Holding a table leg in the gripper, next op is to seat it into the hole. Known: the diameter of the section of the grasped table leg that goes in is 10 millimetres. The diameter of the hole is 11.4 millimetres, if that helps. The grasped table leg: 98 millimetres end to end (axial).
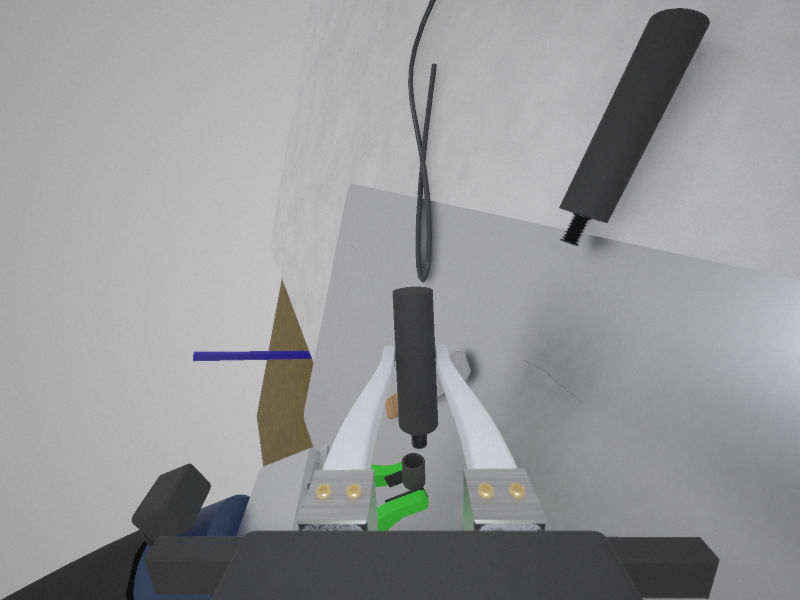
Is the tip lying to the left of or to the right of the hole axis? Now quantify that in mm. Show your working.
Tip at (419, 444), hole at (413, 460)
Gap along the axis ≈ 12.6 mm
Pushed straight in, it lands at (419, 461)
Its miss has a component of 6.7 px to the right
Scale that way ≈ 1.58 px/mm
Offset = 6.7 / 1.58 = 4.2 mm
Answer: right, 4.2 mm

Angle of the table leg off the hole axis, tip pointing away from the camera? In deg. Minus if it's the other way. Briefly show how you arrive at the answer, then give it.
If it were straight, the table leg would be seen about 51° from end-on
It's seen about 52° from end-on
Its back end leans 52 - 51 = 1° further from the camera, so its tip points nearer to the camera
Answer: -1

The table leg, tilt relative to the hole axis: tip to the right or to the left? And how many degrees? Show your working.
Tip at (419, 444)
50 mm back along its center line: (416, 370)
If it were straight, that would be at (416, 371)
The difference has a component of 0.8 px to the left
At about 1.71 px/mm, that's 0.8 / 1.71 = 0.5 mm
Its back end leans asin(0.5 / 50) = 1° that way, so its tip points to the right
Answer: right, 1°

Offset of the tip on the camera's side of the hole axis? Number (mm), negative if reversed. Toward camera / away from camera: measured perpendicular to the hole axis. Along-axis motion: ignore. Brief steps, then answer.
Tip at (419, 444), hole at (413, 460)
Gap along the axis ≈ 12.6 mm
Pushed straight in, it lands at (419, 461)
Its miss has a component of 0.7 px nearer to the camera
Scale that way ≈ 1.15 px/mm
Offset = 0.7 / 1.15 = 0.6 mm
Answer: 0.6
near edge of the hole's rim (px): (413, 467)
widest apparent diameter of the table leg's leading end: 15 px
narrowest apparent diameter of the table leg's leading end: 10 px
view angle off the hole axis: 49°
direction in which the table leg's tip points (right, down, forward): [0.05, 0.97, 0.24]
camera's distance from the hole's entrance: 23.4 cm
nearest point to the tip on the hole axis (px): (412, 443)
